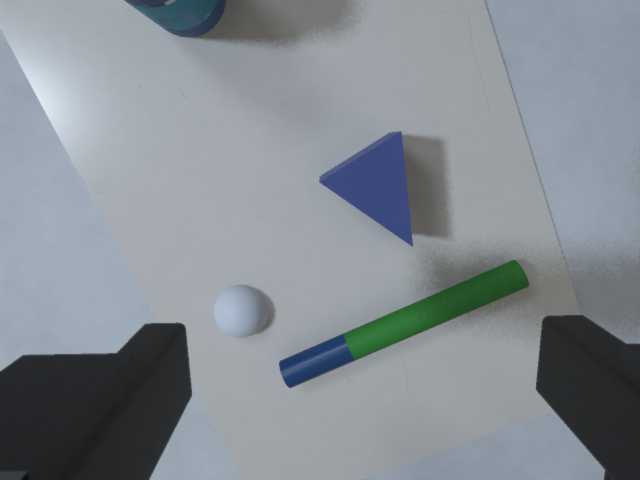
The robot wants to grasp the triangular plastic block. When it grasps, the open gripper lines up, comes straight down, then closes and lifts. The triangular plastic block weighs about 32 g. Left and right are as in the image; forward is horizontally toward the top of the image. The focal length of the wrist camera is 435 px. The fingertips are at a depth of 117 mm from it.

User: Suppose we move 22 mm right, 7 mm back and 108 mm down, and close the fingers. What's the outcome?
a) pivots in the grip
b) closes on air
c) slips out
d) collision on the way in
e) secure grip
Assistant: b

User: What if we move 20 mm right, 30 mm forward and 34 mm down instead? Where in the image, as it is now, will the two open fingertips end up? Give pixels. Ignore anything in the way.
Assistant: (276, 226) and (558, 220)

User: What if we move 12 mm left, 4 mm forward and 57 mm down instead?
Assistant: (202, 279) and (438, 274)

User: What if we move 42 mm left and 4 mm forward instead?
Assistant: (34, 344) and (381, 337)
